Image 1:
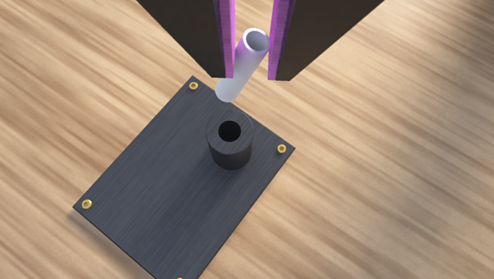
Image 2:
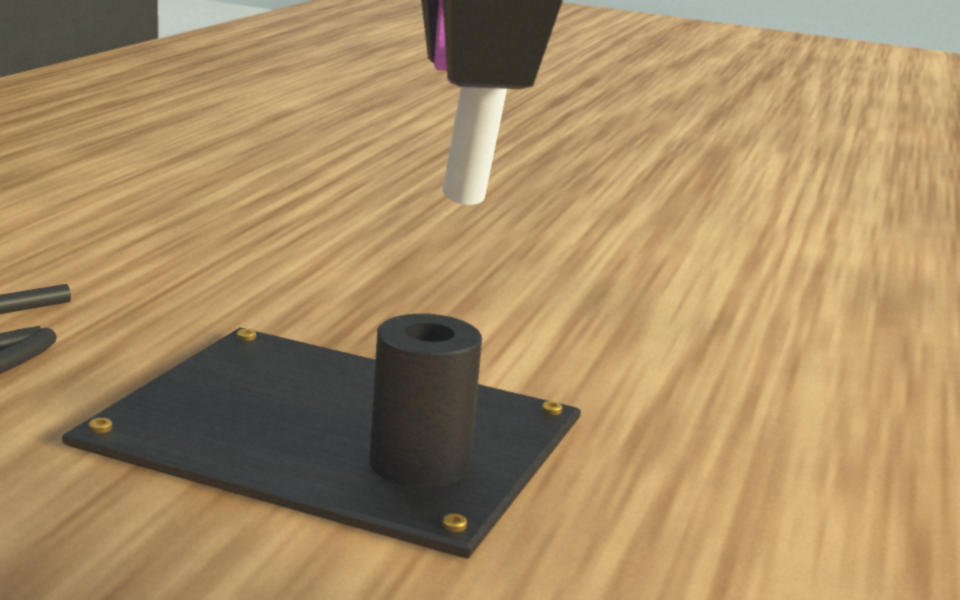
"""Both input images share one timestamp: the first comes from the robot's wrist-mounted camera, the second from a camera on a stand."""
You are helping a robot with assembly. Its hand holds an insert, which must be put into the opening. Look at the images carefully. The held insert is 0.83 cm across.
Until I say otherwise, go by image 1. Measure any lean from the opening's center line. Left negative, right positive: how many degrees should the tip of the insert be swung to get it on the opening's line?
17°
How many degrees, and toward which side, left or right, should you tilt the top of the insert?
17 degrees, left
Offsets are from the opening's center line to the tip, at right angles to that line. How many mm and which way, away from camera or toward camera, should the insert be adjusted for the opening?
4.6 mm toward the camera.
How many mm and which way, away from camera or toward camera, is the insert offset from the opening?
4.6 mm away from the camera.
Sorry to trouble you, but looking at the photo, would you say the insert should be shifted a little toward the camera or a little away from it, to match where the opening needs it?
toward
